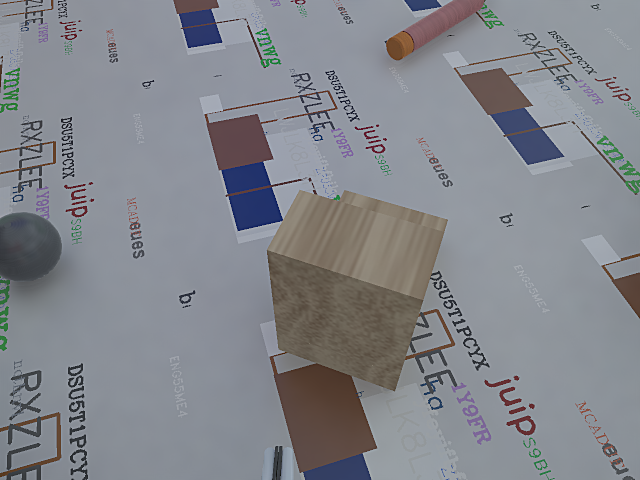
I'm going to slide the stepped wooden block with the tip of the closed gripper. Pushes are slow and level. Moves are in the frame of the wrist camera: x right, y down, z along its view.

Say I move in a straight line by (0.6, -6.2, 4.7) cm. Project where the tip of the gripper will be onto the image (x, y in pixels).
(303, 260)

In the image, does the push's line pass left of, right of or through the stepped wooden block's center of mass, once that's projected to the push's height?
Left of it

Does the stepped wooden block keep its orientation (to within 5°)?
No.

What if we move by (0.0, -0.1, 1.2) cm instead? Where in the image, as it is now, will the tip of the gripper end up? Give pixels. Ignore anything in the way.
(282, 449)

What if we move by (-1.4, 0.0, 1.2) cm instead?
(238, 453)

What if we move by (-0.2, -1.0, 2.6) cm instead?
(279, 408)
